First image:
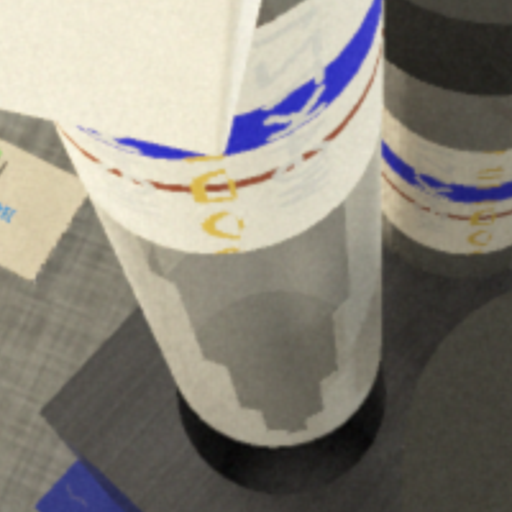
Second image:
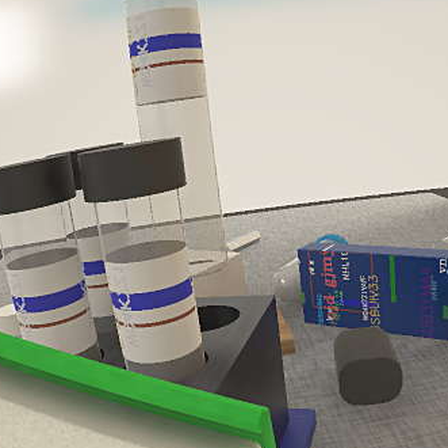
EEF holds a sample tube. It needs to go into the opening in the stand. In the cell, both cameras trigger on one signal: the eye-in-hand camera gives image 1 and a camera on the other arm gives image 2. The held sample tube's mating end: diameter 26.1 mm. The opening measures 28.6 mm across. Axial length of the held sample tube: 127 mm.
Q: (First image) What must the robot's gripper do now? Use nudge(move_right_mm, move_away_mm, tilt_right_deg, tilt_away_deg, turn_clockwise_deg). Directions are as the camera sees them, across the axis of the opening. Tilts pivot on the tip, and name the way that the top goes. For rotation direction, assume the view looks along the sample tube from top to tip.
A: nudge(-0.6, 0.1, 0, 0, 0)
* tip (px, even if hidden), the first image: [274, 343]
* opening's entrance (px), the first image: [280, 389]
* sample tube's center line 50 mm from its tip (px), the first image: [236, 173]
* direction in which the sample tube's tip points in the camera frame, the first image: [0.17, 0.45, 0.87]
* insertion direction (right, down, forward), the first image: [0.17, 0.45, 0.87]
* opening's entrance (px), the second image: [203, 318]
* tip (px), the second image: [194, 269]
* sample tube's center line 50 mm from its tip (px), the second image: [176, 136]
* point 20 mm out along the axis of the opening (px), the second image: [196, 268]
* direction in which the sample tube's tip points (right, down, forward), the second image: [0.10, 0.94, 0.31]
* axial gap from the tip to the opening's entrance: 20.1 mm
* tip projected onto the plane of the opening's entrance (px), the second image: [202, 318]
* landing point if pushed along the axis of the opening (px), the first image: [284, 388]
